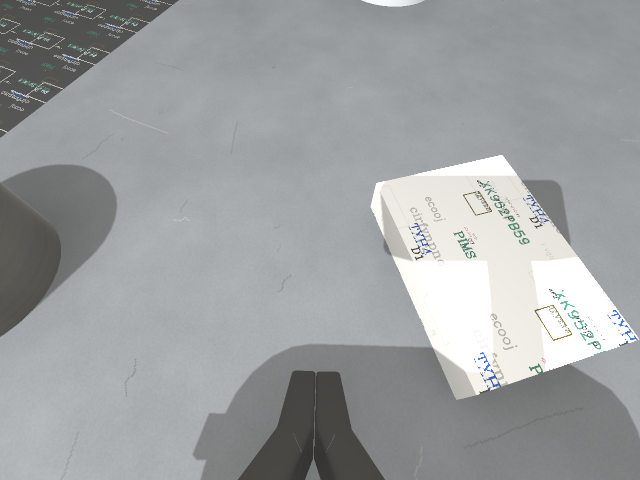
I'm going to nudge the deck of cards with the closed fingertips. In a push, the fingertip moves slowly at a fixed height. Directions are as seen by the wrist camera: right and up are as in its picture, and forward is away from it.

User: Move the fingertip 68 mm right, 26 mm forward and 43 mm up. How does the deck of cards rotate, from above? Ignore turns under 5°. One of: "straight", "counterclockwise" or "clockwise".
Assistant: straight
